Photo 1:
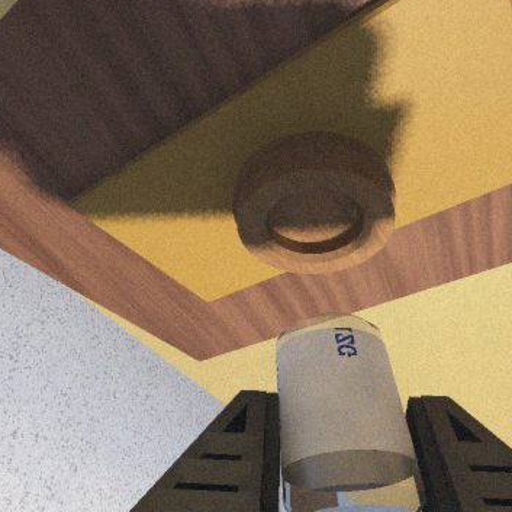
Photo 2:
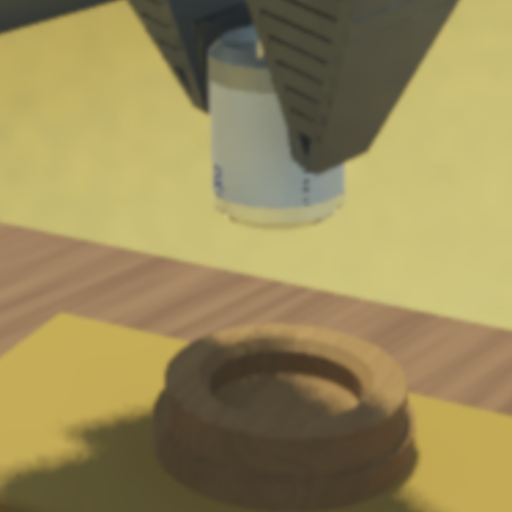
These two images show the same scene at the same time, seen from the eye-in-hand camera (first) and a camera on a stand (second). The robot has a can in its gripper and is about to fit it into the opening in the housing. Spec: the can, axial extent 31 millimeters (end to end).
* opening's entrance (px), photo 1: [315, 228]
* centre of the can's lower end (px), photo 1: [327, 336]
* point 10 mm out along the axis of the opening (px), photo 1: [318, 257]
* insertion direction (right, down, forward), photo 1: [0.03, -0.64, 0.77]
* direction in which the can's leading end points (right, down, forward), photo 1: [-0.01, -0.61, 0.79]
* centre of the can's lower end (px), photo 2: [278, 210]
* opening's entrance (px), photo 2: [286, 376]
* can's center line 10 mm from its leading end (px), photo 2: [278, 156]
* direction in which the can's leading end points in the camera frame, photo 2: [0.01, 0.91, 0.41]
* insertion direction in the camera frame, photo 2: [-0.04, 0.90, 0.43]
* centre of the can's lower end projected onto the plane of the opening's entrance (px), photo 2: [271, 381]
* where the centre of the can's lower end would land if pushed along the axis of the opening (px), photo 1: [314, 220]

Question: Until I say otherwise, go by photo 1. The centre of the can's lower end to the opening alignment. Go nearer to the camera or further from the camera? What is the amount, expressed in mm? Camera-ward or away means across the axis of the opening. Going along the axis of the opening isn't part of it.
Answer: 3.6 mm further

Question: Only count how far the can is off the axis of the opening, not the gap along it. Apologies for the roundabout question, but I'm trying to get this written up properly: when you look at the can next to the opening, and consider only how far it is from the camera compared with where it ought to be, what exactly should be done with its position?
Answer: Move it farther from the camera

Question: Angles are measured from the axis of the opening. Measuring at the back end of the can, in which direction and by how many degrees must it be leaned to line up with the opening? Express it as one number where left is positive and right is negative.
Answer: +3°

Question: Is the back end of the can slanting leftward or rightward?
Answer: It slants rightward.

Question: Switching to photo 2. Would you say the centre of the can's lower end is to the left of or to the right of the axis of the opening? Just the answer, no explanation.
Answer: left

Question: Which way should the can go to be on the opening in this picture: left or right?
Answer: right
